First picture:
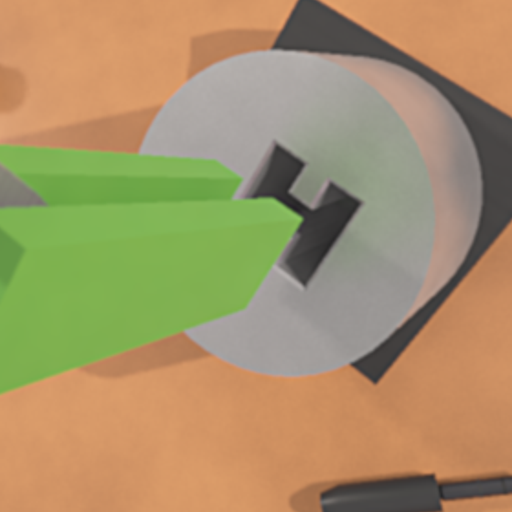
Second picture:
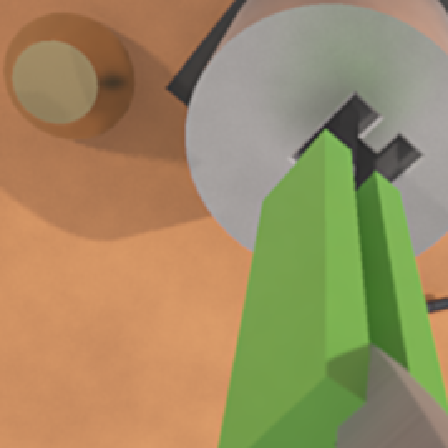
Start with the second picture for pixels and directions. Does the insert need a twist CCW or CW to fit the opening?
It needs a 2.2° twist CW.

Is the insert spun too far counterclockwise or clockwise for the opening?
Counterclockwise

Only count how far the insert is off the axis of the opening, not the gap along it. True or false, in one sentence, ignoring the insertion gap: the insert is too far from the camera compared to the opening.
True, it is too far from the camera.

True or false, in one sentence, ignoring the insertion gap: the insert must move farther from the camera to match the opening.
False, it must not move farther from the camera.

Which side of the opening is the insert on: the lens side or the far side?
the far side

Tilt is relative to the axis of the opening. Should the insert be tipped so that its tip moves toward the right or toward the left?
Its tip should move toward the right.

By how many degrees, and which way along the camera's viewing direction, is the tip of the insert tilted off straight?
6.1° away from the camera

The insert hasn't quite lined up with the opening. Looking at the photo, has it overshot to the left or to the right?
It has overshot to the left.

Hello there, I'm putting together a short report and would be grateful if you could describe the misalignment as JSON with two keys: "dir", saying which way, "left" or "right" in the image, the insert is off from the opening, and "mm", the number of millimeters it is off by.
{"dir": "left", "mm": 6.6}
